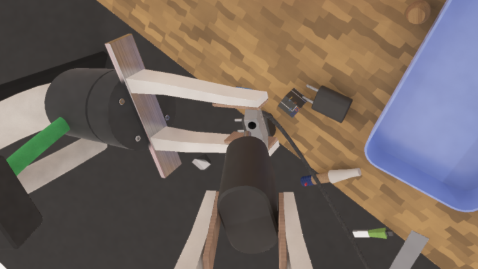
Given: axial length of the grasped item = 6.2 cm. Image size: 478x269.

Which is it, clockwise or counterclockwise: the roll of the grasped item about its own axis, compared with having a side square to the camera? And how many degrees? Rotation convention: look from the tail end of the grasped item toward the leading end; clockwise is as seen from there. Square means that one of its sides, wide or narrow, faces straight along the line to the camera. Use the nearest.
18° counterclockwise
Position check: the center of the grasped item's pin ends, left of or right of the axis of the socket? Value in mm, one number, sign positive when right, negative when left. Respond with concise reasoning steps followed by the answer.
Leading end at (251, 147), socket at (256, 139)
Gap along the axis ≈ 9.0 mm
Pushed straight in, it lands at (252, 139)
Its miss has a component of 3.6 px left
Scale that way ≈ 1.67 px/mm
Offset = 3.6 / 1.67 = 2.2 mm
So: -2.2
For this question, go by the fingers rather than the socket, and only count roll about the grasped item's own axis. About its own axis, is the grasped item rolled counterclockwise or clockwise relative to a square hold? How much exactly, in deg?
15° counterclockwise
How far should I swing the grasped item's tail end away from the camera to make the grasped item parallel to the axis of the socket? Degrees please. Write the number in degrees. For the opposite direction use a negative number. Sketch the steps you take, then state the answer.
Leading end at (251, 147)
50 mm back along its center line: (249, 203)
If it were straight, that would be at (247, 206)
The difference has a component of 3.3 px towards the camera
At about 1.75 px/mm, that's 3.3 / 1.75 = 1.9 mm
Its tail end leans asin(1.9 / 50) = 2° that way, so its leading end points away from the camera
So: 2
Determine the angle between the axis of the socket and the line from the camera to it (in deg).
31
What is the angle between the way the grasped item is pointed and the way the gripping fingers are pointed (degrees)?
2
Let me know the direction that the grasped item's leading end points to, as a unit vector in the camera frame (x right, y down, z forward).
[0.00, -0.39, 0.92]
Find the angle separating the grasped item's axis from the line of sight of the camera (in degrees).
30
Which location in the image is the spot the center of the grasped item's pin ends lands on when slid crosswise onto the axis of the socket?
(255, 147)
